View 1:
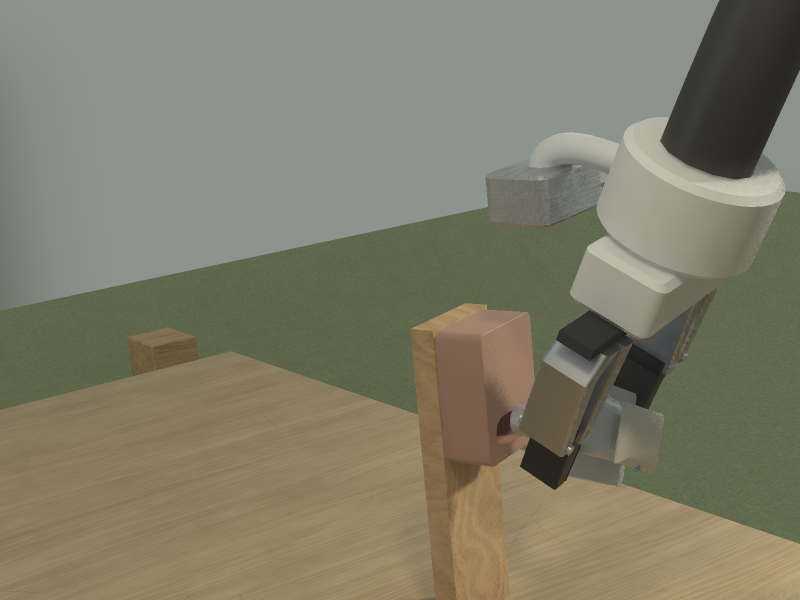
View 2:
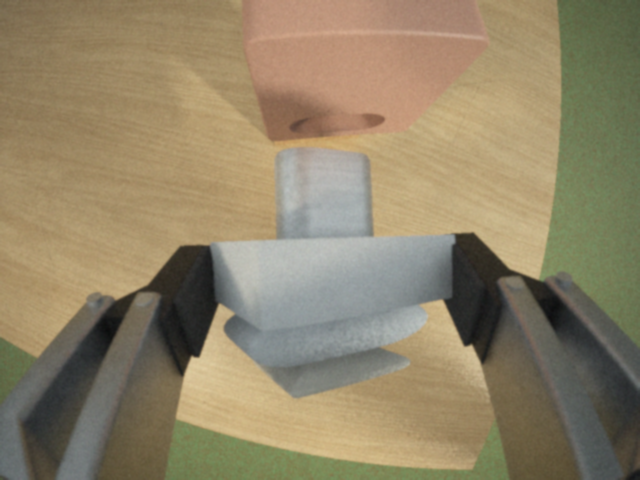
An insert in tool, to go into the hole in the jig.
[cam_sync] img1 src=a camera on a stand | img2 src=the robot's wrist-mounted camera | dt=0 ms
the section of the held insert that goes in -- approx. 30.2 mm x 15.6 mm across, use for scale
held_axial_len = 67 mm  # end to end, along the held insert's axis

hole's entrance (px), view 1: [511, 426]
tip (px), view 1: [525, 420]
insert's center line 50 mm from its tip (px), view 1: [615, 434]
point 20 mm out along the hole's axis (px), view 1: [547, 431]
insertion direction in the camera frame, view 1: [-0.83, -0.05, 0.55]
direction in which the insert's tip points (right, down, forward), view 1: [-0.79, -0.08, 0.61]
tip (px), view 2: [323, 155]
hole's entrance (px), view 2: [337, 124]
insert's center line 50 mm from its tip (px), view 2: [329, 325]
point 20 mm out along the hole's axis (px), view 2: [345, 184]
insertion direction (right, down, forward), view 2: [-0.11, -0.99, 0.02]
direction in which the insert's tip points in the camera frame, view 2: [-0.03, -1.00, 0.01]
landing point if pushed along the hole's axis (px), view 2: [319, 118]
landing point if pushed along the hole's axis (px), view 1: [504, 418]
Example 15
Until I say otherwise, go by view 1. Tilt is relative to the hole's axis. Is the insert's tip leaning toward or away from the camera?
It's leaning away from the camera.
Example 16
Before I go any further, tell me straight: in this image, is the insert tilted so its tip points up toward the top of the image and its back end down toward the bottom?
Yes
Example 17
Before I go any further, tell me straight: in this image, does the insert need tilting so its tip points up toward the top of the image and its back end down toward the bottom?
No
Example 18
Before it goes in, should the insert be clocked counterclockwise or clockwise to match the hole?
counterclockwise
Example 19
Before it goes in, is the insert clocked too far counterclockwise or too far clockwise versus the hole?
clockwise
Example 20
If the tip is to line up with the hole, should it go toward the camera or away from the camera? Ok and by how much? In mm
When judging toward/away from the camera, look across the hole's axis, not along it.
away, 8.1 mm
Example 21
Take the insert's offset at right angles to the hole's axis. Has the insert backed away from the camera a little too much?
No
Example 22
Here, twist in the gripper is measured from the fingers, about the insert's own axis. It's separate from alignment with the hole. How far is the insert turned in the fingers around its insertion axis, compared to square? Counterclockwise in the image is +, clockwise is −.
-31°
